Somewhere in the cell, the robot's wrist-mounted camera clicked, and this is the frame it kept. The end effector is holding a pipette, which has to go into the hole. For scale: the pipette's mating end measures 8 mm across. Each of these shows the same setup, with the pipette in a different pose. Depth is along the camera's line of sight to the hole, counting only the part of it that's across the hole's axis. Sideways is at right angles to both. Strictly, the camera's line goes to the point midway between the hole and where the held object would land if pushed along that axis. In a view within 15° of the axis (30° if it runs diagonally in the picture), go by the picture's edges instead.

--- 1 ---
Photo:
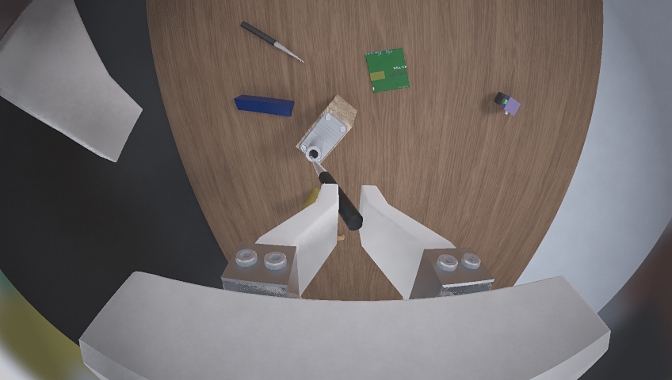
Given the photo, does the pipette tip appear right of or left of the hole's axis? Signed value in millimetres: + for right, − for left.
-1

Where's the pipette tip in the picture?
[310, 156]

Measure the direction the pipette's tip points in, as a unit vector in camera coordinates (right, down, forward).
[-0.28, -0.40, 0.87]

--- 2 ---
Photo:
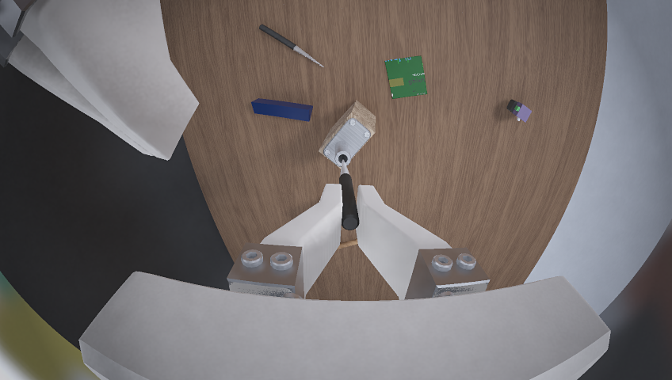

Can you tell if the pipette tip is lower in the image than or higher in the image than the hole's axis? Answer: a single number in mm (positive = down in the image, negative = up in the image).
0

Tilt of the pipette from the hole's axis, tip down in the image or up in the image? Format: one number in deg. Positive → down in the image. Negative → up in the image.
0

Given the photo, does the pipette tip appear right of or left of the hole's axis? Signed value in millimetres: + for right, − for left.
0

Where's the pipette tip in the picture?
[343, 160]

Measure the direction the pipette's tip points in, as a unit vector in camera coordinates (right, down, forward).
[0.00, -0.37, 0.93]

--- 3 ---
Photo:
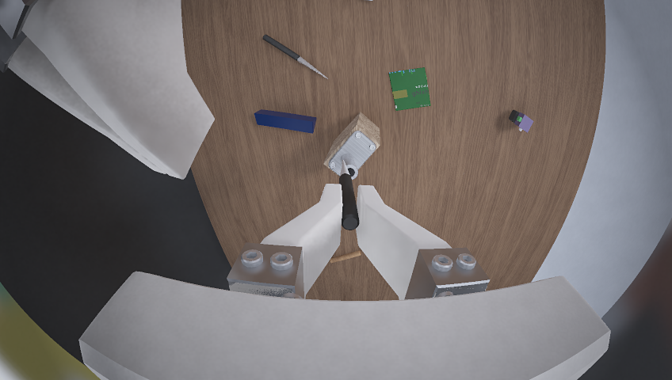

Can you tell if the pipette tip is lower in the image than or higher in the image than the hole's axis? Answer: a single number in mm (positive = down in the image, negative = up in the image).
-11

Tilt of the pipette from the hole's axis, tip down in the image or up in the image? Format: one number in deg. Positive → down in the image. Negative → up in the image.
-2

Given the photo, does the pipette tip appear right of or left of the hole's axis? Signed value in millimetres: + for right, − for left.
-7

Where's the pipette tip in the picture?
[343, 160]

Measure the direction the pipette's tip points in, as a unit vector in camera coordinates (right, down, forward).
[0.00, -0.37, 0.93]

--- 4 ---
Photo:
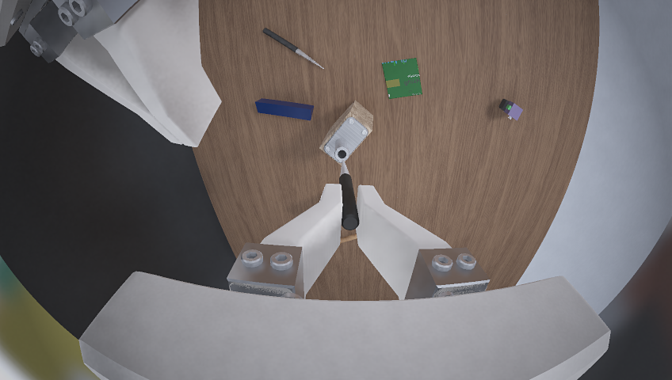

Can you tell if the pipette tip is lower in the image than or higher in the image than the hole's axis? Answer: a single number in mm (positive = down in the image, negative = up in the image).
0

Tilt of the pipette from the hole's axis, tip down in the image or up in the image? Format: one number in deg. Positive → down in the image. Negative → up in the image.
0

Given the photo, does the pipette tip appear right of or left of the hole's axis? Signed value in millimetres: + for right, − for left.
0

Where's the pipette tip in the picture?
[343, 160]

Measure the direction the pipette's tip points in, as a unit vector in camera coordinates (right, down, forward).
[0.00, -0.37, 0.93]

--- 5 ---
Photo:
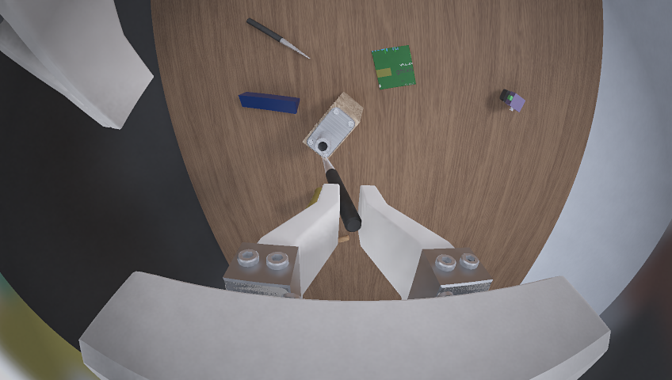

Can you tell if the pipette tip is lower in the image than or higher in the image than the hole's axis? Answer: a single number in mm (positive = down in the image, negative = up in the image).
+4

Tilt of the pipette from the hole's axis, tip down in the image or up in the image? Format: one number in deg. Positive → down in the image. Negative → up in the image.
-5

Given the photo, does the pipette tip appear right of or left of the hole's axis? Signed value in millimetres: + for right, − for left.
-1

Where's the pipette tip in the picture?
[321, 152]

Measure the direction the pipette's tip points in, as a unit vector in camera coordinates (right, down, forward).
[-0.19, -0.44, 0.88]

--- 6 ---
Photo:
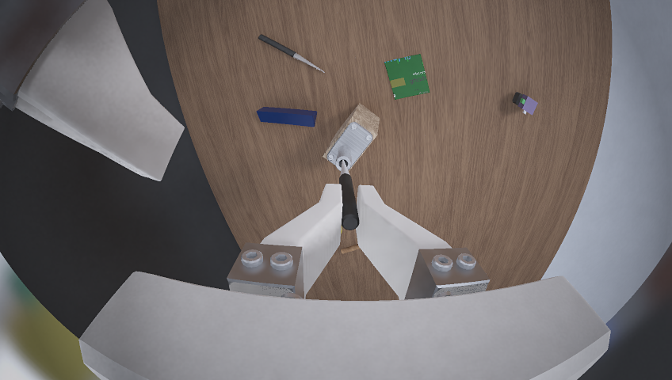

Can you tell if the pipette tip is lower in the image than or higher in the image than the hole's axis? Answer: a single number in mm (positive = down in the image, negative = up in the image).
-5

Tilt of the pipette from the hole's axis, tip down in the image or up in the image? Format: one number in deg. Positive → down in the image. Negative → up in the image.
0

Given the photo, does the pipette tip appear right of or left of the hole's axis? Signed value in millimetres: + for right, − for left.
0

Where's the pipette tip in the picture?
[343, 160]

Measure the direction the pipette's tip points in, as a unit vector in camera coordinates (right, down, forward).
[0.00, -0.37, 0.93]

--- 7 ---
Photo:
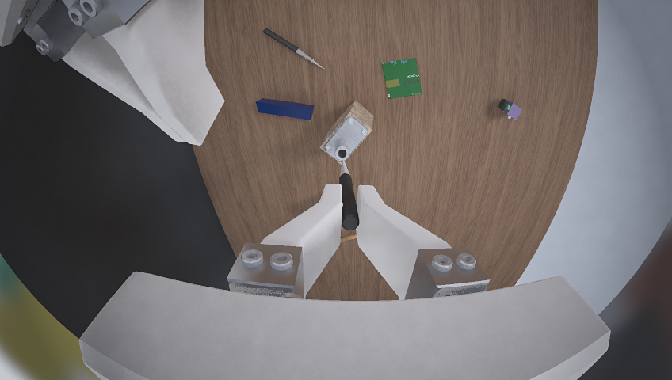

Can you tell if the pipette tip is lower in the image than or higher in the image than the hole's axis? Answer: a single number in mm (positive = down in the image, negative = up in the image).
0

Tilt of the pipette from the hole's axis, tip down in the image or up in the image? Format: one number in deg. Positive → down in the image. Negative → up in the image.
0

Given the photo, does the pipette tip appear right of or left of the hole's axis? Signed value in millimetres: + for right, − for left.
0

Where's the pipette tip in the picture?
[343, 160]

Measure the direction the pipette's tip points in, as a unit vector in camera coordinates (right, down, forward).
[0.00, -0.37, 0.93]
